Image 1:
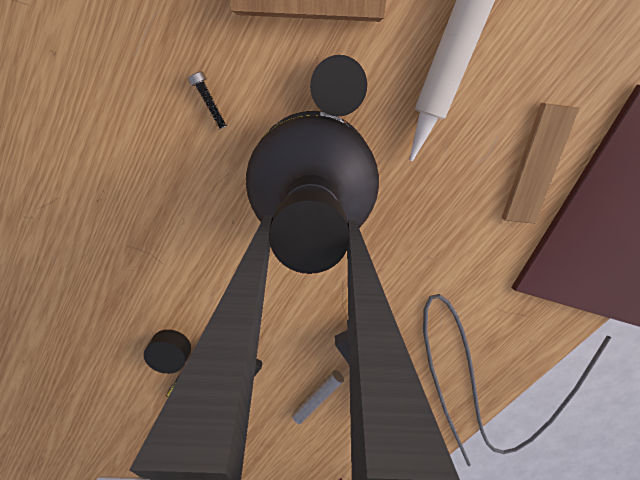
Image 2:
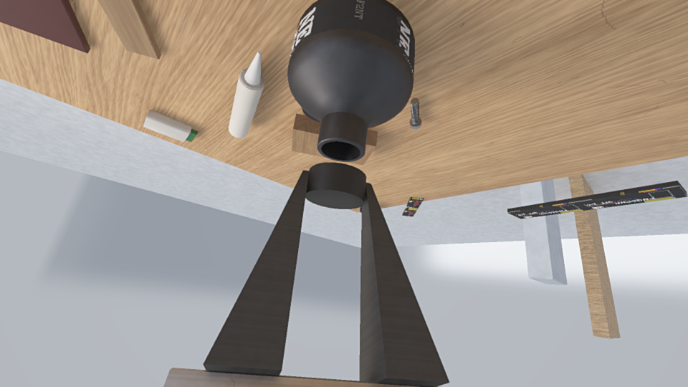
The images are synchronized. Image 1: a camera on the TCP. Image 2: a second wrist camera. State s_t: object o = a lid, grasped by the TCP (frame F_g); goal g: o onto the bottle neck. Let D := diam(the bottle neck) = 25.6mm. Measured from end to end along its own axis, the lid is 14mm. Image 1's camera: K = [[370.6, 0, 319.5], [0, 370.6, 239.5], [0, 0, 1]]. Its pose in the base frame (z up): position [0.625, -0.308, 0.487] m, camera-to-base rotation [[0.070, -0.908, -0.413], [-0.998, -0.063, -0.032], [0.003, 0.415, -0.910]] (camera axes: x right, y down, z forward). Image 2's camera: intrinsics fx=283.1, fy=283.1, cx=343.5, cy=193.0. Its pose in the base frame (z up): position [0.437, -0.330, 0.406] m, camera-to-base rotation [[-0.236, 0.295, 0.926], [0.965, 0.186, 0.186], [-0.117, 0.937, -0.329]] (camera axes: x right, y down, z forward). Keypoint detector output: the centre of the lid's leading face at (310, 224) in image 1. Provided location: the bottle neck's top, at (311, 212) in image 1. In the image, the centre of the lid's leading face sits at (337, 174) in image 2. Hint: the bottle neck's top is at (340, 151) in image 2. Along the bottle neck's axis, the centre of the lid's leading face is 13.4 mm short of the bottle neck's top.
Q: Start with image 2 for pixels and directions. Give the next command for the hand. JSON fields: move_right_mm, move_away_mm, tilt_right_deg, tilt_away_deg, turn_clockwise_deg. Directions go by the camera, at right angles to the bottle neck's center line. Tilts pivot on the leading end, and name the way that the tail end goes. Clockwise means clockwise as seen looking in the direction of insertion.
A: {"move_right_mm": -0.1, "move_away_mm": 0.0, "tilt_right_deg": 0, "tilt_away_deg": 0, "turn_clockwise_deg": 0}
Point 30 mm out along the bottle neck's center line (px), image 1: (309, 242)
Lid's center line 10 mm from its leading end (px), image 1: (309, 234)
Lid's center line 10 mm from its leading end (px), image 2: (335, 193)
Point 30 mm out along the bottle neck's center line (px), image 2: (333, 205)
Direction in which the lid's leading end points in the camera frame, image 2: [0.12, -0.94, 0.33]
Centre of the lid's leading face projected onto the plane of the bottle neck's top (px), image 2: (340, 151)
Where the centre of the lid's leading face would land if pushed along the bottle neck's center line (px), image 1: (310, 212)
